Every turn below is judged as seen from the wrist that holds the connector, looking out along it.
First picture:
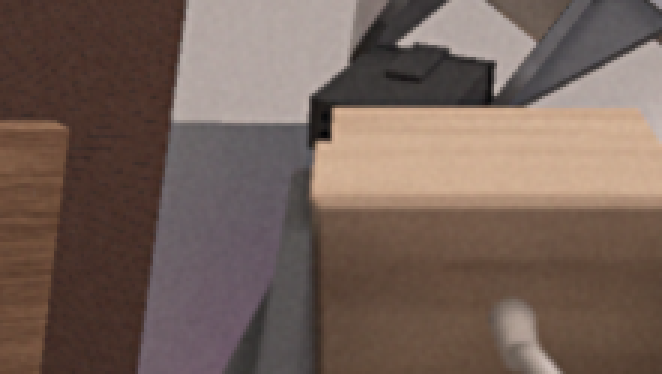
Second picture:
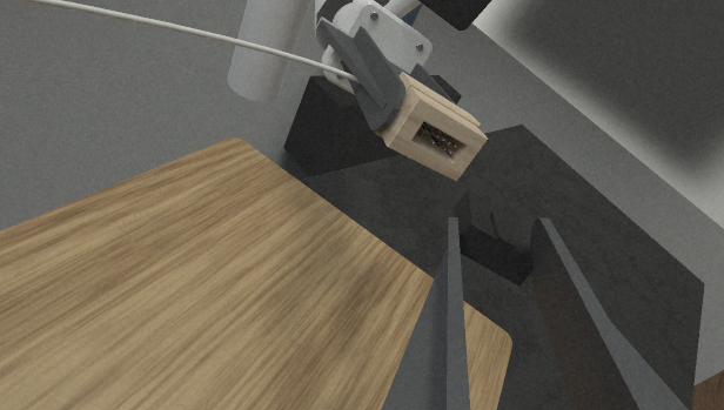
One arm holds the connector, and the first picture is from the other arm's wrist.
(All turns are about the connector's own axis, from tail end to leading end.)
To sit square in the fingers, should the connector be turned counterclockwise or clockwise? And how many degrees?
31.8° counterclockwise
